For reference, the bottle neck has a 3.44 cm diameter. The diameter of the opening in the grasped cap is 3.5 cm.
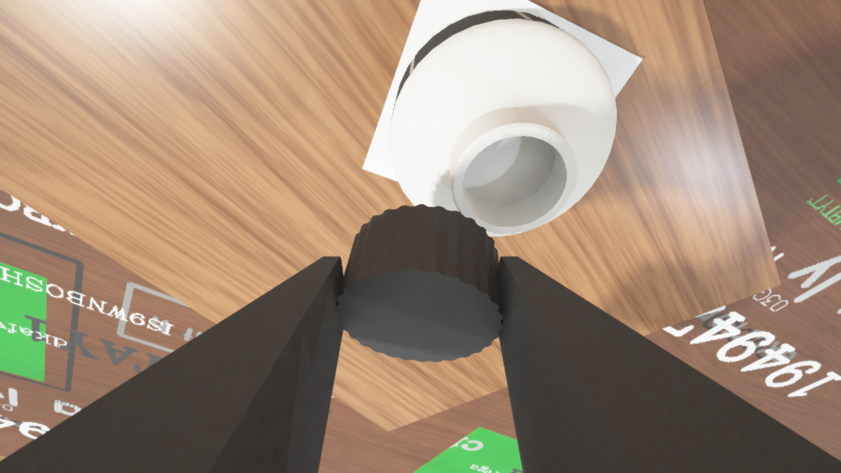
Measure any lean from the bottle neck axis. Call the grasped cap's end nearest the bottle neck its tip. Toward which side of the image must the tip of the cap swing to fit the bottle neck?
Left
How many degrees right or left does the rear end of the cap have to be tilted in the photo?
5.6° right.
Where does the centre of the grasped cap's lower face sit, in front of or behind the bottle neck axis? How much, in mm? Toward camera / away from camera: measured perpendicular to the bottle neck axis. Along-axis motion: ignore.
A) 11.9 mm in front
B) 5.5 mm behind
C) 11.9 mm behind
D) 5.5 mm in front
C
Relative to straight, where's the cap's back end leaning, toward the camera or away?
It's leaning away from the camera.
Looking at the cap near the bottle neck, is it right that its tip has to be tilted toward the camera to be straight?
No
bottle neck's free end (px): (513, 185)
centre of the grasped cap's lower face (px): (424, 259)
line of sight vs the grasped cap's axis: 49.1°
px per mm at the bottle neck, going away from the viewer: 3.2
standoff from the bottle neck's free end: 11.7 mm
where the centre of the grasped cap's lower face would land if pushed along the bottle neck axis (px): (424, 234)
